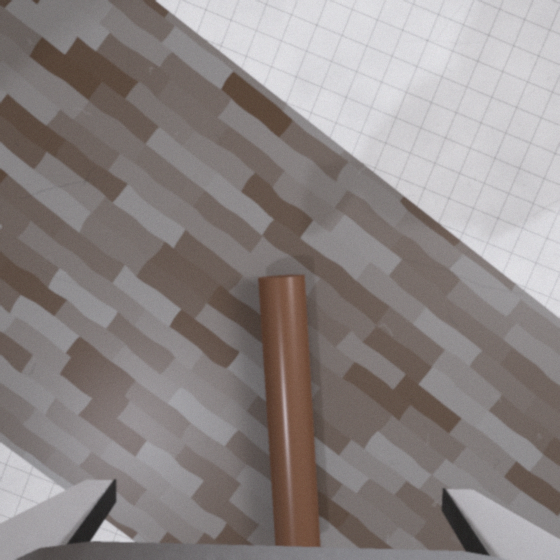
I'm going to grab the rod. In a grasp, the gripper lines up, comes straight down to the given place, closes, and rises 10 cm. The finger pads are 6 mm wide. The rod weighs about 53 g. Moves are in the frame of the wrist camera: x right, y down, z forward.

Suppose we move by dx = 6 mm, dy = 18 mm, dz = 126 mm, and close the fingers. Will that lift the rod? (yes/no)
no

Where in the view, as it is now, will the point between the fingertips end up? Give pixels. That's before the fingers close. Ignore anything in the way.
[290, 418]

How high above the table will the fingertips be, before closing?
20 mm

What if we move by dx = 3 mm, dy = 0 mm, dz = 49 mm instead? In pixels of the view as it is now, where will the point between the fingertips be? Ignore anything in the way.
[288, 429]

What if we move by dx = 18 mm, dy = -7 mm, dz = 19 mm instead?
[347, 438]

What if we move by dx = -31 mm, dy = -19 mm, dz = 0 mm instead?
[143, 411]

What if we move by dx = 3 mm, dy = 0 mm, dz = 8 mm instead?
[291, 480]

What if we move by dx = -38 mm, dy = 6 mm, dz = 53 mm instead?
[165, 444]

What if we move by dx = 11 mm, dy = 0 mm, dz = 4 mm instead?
[326, 487]

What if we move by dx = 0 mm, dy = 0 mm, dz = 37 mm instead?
[279, 442]
